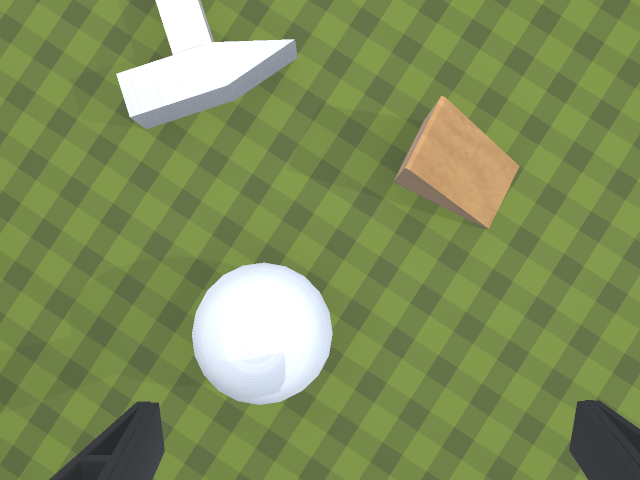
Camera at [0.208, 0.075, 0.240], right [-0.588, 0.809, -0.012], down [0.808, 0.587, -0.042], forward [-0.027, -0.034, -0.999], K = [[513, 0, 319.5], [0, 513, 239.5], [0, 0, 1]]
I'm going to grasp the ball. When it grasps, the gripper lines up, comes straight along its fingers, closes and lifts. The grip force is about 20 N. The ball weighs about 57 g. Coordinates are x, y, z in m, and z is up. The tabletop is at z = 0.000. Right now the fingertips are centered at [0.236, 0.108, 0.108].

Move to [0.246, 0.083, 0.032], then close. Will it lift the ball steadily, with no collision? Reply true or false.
true

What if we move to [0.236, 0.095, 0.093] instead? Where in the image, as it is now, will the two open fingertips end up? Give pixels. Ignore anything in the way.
[143, 382] and [509, 381]
